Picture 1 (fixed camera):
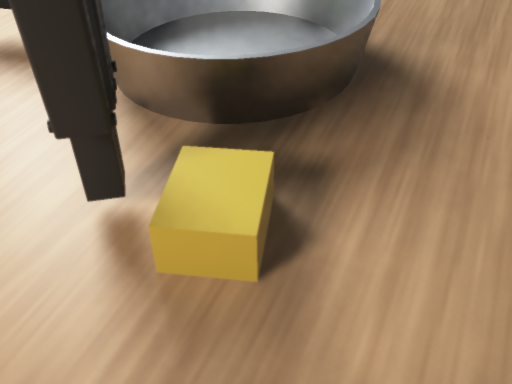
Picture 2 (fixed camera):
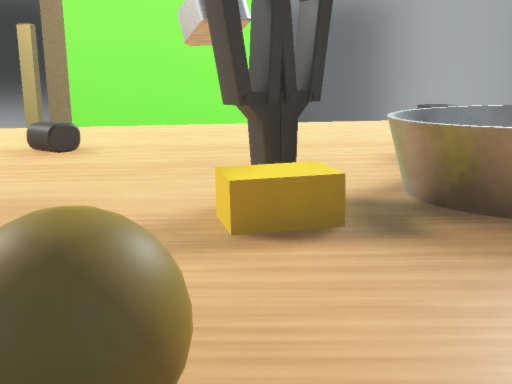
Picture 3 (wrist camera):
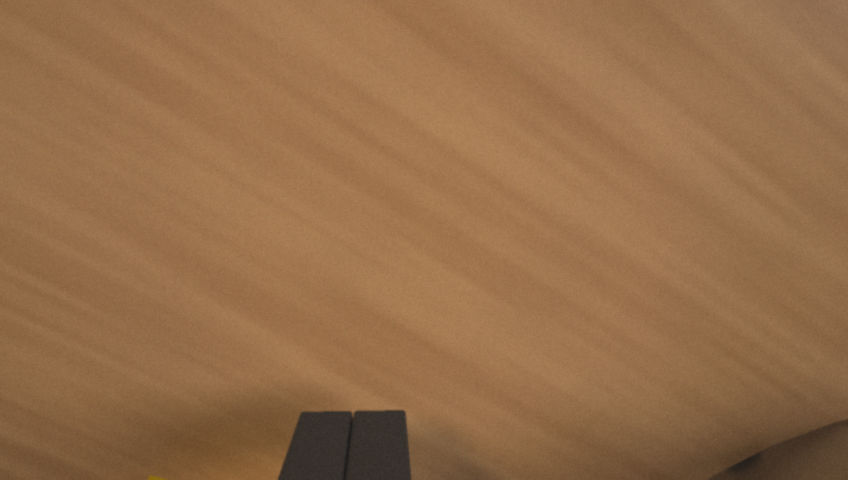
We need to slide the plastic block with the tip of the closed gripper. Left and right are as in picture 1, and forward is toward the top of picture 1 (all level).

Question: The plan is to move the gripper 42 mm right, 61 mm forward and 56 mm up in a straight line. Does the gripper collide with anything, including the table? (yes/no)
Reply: no
